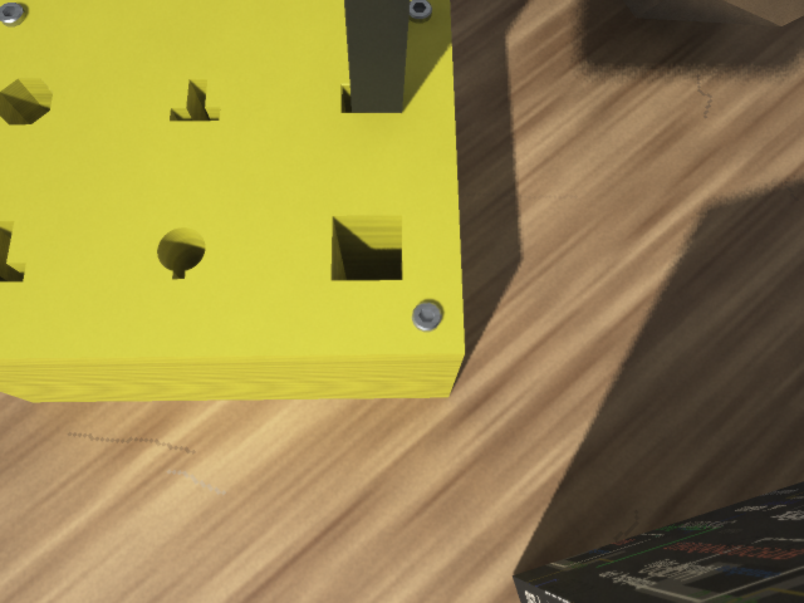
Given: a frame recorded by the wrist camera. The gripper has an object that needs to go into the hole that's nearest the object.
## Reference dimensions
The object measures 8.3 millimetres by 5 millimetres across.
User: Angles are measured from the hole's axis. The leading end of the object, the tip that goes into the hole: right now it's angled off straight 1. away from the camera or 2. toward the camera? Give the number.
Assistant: 1
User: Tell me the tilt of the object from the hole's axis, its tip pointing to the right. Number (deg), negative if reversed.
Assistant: -2
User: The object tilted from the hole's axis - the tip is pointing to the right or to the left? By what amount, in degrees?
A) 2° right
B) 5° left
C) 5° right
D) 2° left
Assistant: D
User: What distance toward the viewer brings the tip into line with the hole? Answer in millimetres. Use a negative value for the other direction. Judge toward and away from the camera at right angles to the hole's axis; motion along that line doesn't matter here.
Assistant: -0.7
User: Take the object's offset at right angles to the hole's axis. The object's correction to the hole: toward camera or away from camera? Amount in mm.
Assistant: Away from camera, 0.7 mm.
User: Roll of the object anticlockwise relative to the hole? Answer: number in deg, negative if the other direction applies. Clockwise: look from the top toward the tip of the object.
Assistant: -1
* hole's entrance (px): [367, 98]
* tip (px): [377, 99]
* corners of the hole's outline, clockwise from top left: [342, 84], [393, 84], [393, 111], [341, 112]
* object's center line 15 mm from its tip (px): [377, 44]
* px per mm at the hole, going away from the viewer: 5.1
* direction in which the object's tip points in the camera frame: [-0.04, 0.24, 0.97]
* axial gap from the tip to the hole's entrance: 0.5 mm
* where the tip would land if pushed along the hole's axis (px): [377, 101]
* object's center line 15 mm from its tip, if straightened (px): [373, 37]
